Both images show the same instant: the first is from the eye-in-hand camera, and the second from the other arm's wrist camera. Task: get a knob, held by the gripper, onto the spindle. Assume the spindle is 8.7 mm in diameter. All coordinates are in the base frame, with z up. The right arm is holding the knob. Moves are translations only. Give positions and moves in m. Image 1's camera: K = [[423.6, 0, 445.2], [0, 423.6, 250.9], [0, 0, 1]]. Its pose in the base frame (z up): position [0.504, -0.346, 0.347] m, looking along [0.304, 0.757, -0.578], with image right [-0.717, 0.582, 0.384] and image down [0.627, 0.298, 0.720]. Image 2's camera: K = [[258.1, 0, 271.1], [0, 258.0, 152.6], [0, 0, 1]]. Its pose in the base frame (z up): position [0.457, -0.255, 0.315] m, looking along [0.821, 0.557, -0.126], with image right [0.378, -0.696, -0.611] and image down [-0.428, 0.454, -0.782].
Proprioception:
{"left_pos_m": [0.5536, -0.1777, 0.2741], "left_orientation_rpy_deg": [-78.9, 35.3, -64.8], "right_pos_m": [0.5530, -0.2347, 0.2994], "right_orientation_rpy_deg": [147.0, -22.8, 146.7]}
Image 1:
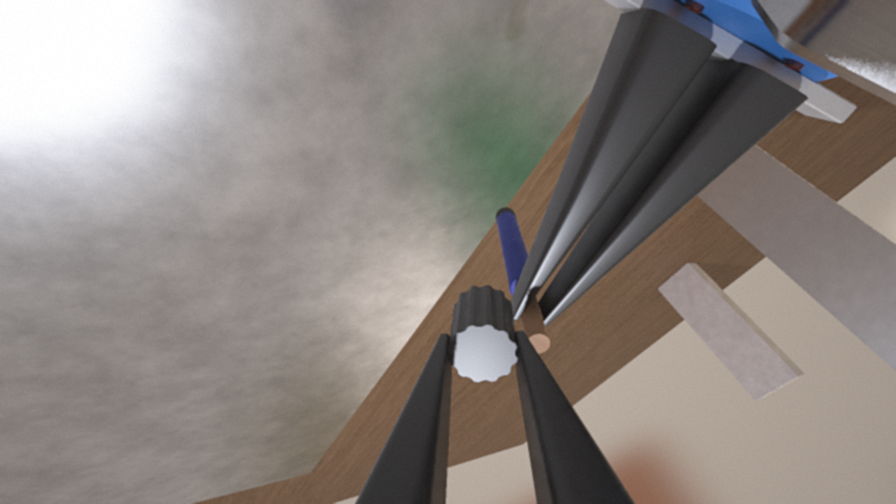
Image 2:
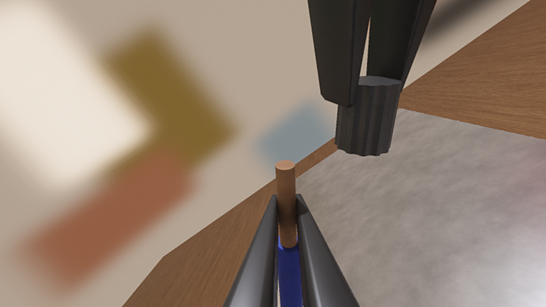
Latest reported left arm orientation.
[-78.9, 35.3, -64.8]

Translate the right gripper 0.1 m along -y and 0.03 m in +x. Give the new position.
[0.5830, -0.3347, 0.2994]

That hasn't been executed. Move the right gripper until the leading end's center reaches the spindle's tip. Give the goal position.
[0.5520, -0.2030, 0.3080]
